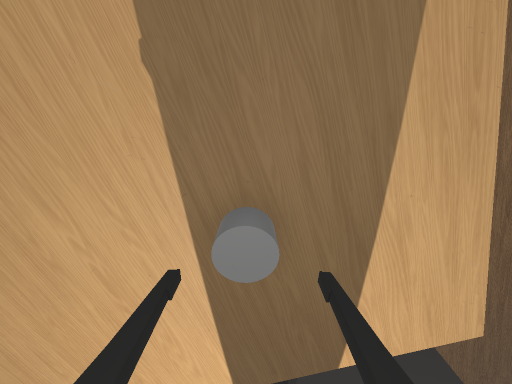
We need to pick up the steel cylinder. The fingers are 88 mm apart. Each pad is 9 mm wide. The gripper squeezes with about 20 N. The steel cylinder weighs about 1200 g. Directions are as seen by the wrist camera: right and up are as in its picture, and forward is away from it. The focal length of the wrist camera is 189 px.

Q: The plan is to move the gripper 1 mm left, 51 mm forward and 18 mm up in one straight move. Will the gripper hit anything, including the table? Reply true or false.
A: false

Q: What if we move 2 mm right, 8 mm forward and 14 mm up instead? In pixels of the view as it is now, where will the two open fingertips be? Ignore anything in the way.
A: [188, 248] and [317, 251]

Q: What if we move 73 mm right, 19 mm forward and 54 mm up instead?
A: [290, 189] and [407, 192]

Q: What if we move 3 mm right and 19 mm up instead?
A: [184, 243] and [322, 246]
